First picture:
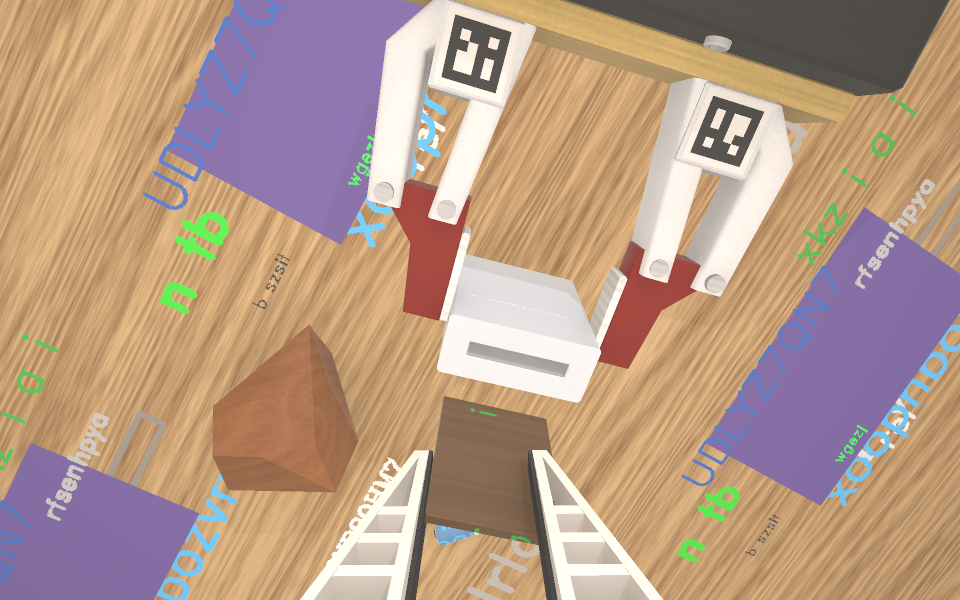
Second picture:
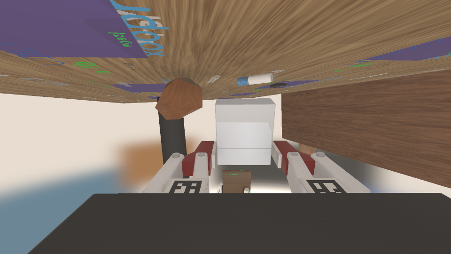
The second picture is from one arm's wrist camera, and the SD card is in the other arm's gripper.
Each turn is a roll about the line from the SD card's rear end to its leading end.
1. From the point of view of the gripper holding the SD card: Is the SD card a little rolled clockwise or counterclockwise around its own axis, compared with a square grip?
Clockwise
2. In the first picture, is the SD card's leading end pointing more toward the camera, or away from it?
Away
